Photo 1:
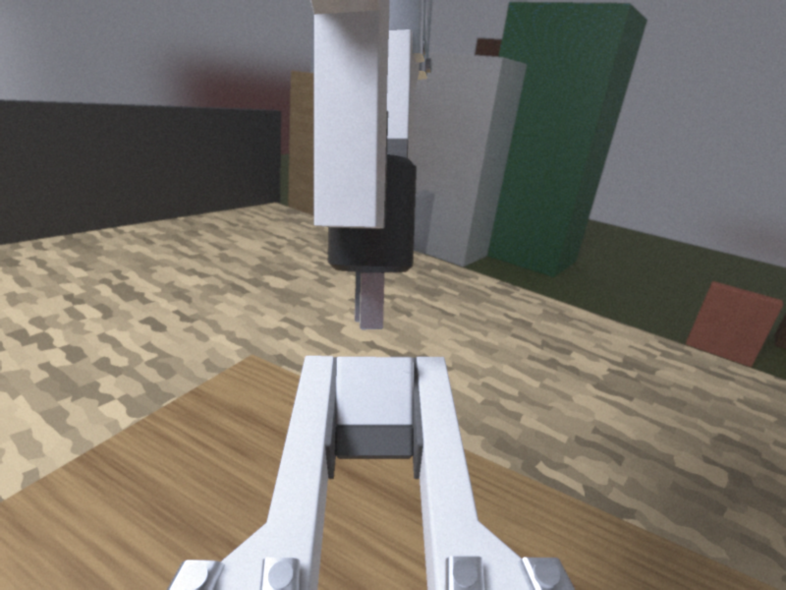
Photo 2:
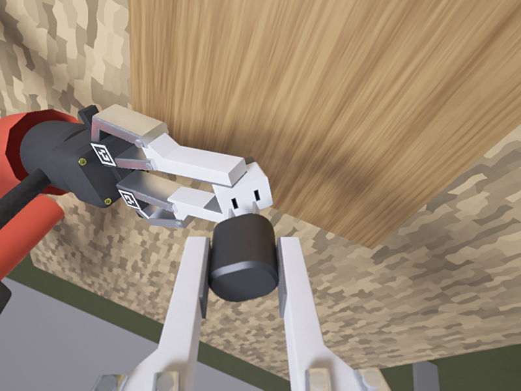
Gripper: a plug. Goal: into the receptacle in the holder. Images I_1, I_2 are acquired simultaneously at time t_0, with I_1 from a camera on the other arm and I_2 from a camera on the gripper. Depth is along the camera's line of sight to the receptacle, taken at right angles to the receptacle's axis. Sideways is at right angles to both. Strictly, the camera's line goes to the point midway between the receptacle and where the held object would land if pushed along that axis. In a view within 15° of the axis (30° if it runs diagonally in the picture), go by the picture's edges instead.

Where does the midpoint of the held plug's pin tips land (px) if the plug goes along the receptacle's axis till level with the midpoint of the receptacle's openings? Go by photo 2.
(239, 198)
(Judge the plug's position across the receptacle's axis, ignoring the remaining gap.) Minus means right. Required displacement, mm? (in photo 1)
-2.2 mm
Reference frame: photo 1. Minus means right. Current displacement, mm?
2.2 mm
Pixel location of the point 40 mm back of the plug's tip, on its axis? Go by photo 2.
(243, 274)
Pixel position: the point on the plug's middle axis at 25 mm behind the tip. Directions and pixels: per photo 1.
(370, 237)
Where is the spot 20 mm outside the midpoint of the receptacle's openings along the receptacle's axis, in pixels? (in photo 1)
(376, 292)
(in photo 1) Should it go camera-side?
No.
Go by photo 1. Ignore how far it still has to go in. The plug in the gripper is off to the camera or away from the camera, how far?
To the camera, 3.4 mm.
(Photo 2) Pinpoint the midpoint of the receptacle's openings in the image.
(246, 199)
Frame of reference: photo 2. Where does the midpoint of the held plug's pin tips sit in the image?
(244, 208)
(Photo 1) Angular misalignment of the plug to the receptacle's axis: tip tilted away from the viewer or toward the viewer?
Away
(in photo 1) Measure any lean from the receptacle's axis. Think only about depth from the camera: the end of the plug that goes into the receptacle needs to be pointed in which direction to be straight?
Toward the camera
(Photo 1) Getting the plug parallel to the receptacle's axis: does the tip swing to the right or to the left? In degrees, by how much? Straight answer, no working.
Right, 1°
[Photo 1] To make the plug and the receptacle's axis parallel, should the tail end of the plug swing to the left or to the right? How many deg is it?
Left, 1°
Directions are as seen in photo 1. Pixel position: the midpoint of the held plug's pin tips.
(368, 325)
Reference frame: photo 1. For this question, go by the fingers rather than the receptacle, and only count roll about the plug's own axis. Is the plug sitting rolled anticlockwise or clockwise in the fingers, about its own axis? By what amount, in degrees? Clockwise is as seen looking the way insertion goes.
Anticlockwise, 22°
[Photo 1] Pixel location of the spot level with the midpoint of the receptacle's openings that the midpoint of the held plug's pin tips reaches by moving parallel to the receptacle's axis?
(367, 359)
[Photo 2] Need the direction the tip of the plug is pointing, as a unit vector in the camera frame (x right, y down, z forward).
[-0.04, -0.62, 0.78]
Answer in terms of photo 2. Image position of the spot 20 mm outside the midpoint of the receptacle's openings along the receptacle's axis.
(257, 222)
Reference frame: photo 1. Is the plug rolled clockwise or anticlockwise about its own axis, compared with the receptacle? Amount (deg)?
Anticlockwise, 9°
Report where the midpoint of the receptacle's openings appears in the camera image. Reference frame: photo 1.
(375, 360)
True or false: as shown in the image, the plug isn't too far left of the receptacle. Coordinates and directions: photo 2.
False
